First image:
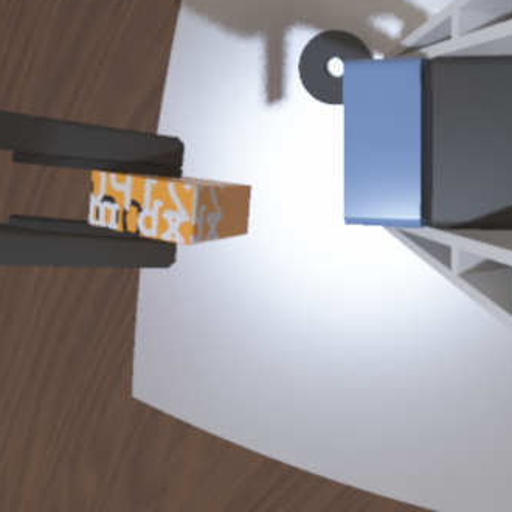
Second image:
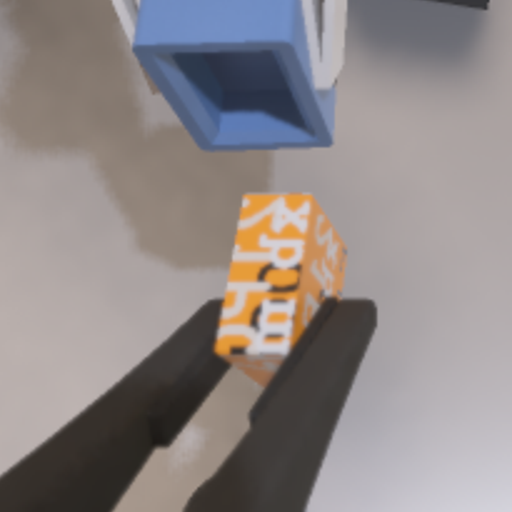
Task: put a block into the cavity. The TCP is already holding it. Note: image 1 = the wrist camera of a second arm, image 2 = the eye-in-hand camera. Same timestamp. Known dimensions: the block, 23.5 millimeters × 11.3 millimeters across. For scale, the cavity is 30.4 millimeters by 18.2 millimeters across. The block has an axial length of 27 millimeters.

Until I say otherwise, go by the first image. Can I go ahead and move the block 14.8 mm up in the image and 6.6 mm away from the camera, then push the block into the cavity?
Not yet. Swing the block's rear end 4.5 deg down in the image, pivoting on its leading end. Roll it 3.6 deg clockwise, as seen from its rear end. Then make that move, and slide it straight in.
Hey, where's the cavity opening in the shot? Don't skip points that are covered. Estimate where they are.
[374, 142]
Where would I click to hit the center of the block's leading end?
[224, 212]
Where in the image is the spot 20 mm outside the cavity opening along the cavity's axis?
[282, 142]
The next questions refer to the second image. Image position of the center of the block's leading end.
[299, 221]
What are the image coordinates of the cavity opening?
[242, 101]
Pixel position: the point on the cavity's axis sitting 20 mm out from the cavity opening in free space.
[233, 193]
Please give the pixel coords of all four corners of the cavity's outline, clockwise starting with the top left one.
[166, 59], [270, 56], [307, 137], [218, 140]
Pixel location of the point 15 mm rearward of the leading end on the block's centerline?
[287, 302]
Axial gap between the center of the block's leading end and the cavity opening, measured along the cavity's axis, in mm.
29.7 mm
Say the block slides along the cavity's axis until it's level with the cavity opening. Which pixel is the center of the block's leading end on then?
[308, 78]
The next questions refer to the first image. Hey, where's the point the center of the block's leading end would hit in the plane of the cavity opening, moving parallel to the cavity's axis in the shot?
[363, 219]
